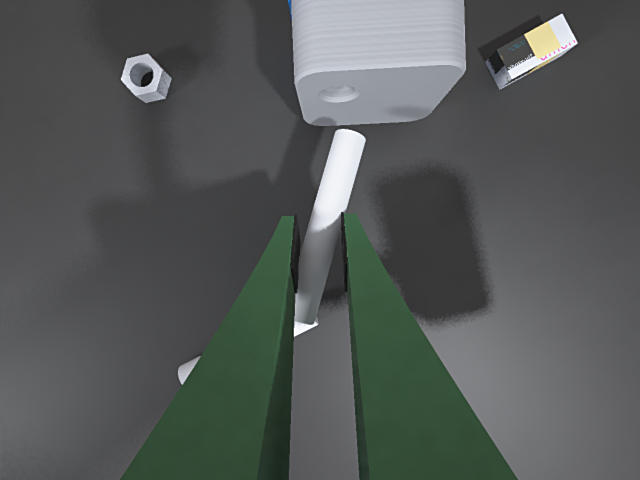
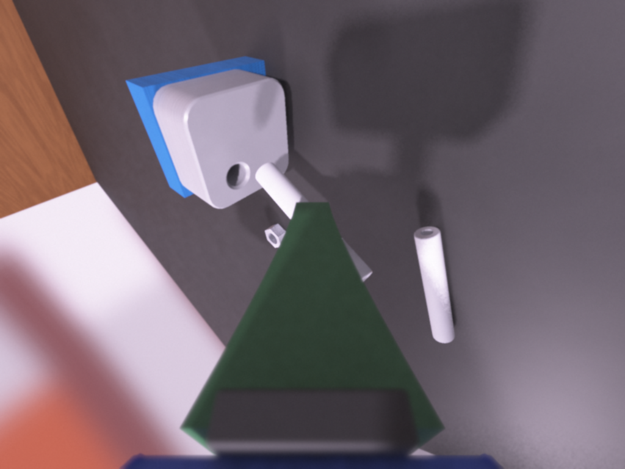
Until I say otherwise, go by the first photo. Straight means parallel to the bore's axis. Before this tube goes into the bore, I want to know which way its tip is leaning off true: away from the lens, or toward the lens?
Away from the lens
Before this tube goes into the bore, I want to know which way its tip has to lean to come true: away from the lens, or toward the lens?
Toward the lens
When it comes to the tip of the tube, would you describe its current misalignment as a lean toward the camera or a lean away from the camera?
Away
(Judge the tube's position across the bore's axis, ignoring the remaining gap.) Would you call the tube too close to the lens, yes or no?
No
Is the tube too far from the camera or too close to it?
Too far from the camera, by 8.6 mm.
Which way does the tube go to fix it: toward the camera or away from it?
Toward the camera, 8.6 mm.
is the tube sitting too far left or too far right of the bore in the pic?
too far right
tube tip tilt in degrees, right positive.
18
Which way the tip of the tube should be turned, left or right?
It should be turned to the left.
